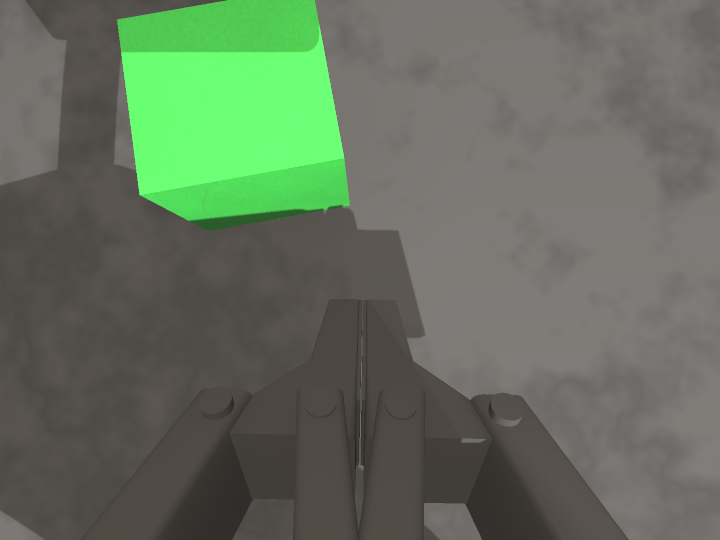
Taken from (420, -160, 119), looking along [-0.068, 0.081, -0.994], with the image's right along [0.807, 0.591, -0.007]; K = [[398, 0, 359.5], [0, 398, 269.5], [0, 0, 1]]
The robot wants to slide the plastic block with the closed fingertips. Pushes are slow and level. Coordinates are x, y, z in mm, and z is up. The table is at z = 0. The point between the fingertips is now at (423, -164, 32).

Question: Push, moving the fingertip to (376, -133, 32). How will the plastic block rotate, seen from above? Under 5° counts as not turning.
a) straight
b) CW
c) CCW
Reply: c
